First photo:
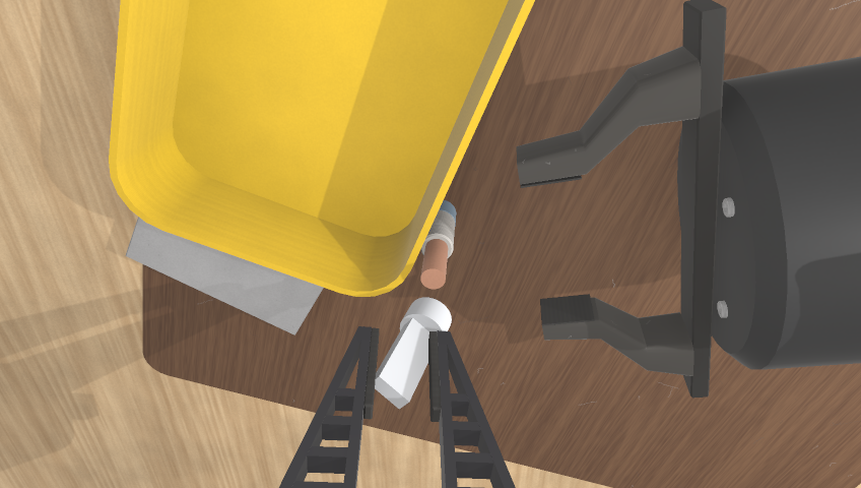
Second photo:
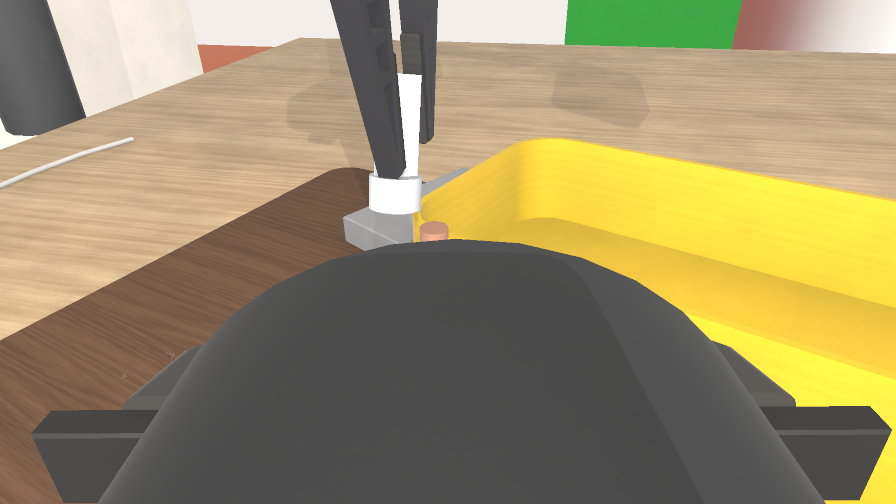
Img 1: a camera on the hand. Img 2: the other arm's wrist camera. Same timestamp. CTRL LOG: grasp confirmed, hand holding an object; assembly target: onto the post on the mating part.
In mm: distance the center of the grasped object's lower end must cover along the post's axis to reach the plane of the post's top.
4.8 mm
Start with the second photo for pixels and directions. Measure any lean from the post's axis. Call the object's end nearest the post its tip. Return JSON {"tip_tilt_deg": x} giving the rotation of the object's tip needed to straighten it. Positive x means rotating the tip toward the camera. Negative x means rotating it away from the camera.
{"tip_tilt_deg": -13}
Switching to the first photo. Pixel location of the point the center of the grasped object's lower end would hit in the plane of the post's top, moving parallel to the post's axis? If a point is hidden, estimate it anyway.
(431, 306)
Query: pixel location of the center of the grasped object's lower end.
(430, 315)
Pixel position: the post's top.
(433, 279)
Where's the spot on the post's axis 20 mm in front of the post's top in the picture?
(428, 316)
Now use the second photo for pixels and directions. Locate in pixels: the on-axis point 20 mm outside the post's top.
(432, 163)
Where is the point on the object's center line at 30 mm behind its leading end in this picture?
(398, 103)
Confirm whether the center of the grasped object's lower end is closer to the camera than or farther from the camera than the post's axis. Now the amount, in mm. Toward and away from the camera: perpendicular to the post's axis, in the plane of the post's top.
farther, 4.0 mm
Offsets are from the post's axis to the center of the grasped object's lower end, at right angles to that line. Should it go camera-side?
Yes.
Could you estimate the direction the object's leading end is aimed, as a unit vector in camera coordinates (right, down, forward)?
[-0.06, 0.96, 0.28]
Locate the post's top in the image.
(434, 227)
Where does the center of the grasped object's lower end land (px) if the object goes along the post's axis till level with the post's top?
(395, 223)
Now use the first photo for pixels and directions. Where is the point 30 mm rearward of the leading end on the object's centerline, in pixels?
(399, 374)
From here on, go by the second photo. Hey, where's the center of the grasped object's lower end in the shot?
(394, 208)
